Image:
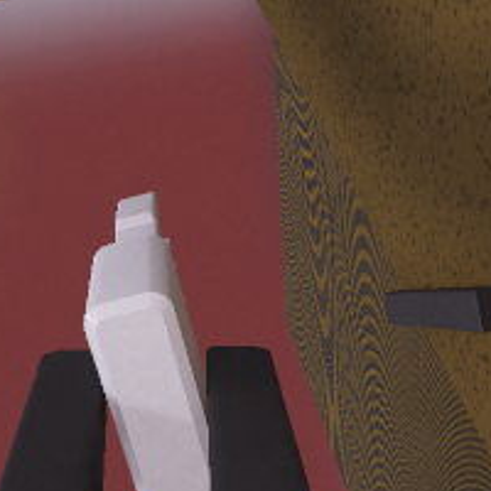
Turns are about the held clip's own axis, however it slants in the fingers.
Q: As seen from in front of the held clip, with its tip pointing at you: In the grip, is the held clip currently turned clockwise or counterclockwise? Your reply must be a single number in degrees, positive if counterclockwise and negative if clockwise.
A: -13
